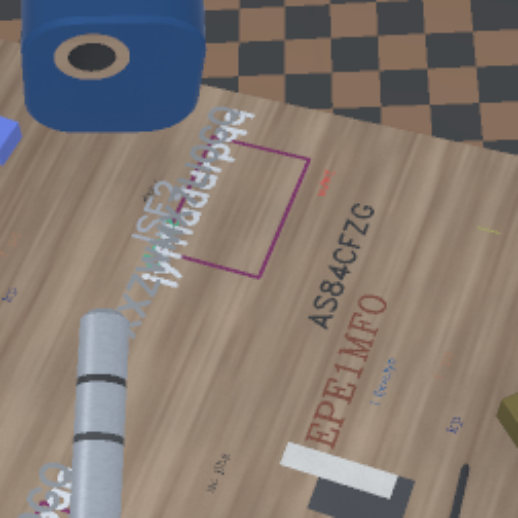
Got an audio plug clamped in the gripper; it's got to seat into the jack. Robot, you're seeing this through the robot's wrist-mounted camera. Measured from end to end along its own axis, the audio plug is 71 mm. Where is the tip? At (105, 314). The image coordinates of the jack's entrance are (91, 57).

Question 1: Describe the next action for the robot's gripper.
Tilt the audio plug's tail end 3.7° right and 4.0° closer to the camera, pivoting on its tip. Move the audio plug 1.1 mm left and 2.6 mm closer to the camera. Then guide it straight in.

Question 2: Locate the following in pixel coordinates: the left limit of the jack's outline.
(67, 57)

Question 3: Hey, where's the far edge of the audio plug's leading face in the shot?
(105, 319)

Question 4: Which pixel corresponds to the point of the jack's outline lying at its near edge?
(91, 42)

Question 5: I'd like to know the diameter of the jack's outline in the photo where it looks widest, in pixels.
48 px

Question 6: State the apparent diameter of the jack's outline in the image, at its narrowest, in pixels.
29 px

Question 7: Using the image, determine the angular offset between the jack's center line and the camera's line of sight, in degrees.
55.0°

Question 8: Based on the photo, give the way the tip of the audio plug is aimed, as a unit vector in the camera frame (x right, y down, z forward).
[0.06, -0.97, 0.24]

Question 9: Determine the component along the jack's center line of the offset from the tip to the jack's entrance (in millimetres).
36.9 mm

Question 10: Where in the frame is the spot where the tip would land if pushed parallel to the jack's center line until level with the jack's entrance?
(100, 68)

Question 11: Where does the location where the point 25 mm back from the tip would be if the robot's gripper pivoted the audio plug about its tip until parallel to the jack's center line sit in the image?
(108, 501)
